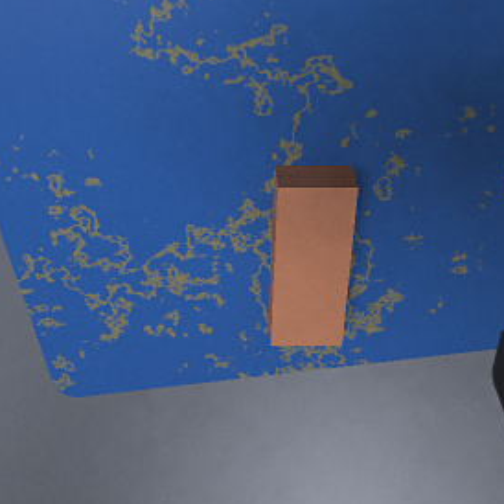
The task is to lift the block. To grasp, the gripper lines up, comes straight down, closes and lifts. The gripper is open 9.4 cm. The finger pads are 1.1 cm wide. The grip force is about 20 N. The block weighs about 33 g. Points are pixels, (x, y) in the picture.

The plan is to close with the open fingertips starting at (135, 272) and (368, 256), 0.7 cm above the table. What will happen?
It's held firmly, and lifts cleanly.
